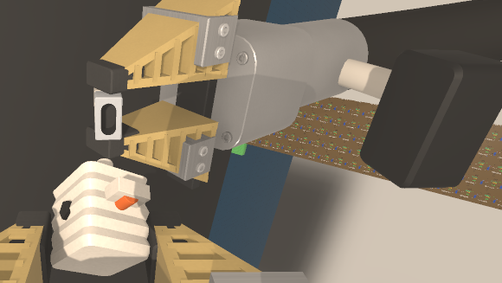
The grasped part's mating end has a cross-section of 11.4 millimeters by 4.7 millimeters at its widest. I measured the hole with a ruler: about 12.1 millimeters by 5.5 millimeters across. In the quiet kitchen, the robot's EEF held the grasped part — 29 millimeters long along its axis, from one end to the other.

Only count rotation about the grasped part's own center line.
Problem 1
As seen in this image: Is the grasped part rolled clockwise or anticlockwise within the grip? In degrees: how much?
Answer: clockwise, 31 degrees
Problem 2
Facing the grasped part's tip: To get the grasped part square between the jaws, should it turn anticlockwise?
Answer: no
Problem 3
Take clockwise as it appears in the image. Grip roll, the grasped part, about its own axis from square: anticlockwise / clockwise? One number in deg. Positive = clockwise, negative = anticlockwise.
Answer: 31
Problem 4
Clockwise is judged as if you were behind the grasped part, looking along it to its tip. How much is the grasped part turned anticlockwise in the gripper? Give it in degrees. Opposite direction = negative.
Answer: -31
